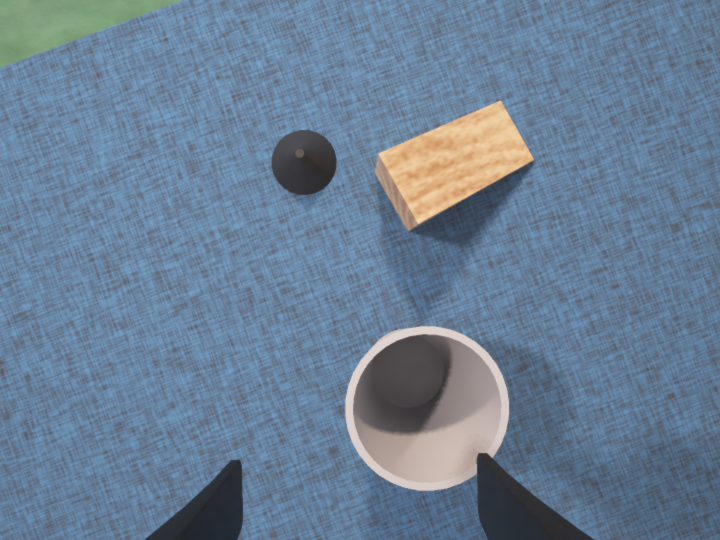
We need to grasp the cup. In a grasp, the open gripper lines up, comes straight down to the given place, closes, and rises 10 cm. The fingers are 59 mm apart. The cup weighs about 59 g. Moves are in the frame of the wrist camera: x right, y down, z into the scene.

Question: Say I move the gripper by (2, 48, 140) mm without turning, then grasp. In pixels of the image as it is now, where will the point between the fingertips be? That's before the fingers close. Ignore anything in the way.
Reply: (364, 461)

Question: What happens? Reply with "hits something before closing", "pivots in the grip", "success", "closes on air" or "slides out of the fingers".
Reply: hits something before closing
